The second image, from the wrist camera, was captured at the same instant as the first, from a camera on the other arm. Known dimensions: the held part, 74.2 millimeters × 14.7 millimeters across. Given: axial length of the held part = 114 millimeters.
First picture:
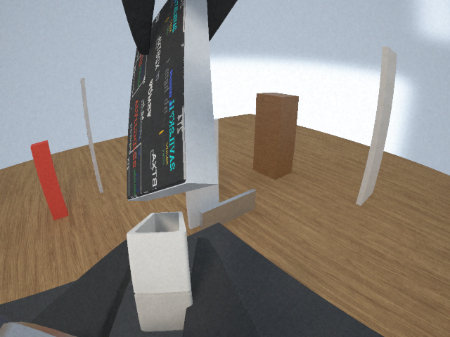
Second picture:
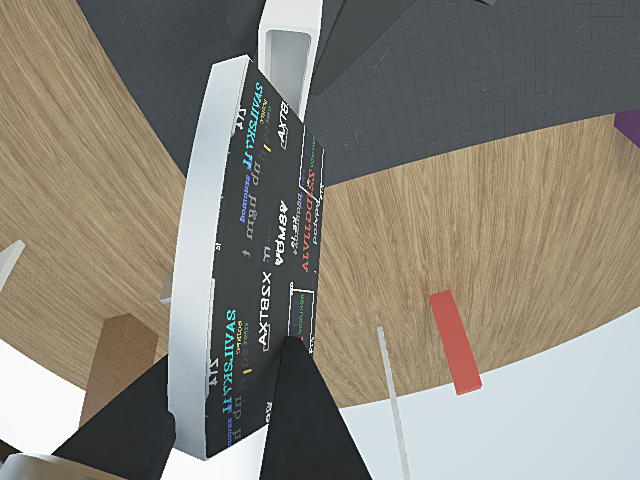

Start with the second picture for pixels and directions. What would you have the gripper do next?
Swing the held part's back end 6 degrees toward the viewer, pivoting on its tip. Turn it 27 degrees clockwise, as seen from its back end. Shift the held part 4.1 mm away from the viewer. Then slide it straight in.
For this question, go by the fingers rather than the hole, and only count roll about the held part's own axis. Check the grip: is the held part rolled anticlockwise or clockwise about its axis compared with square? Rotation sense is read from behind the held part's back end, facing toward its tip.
anticlockwise
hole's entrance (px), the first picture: (163, 219)
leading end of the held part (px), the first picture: (160, 194)
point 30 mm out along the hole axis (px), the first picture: (160, 158)
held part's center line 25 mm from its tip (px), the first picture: (159, 144)
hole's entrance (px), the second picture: (282, 98)
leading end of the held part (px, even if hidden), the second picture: (280, 115)
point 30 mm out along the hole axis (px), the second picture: (274, 159)
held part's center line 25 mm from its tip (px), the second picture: (273, 174)
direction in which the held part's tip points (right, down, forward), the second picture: [0.06, -0.98, 0.17]
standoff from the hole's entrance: 12.2 mm
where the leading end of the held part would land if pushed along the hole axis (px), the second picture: (283, 92)
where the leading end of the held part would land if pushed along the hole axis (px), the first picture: (162, 220)
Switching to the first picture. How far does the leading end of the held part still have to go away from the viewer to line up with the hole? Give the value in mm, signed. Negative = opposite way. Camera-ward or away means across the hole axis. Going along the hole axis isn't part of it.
4.1
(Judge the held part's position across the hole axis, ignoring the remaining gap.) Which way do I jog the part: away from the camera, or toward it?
away
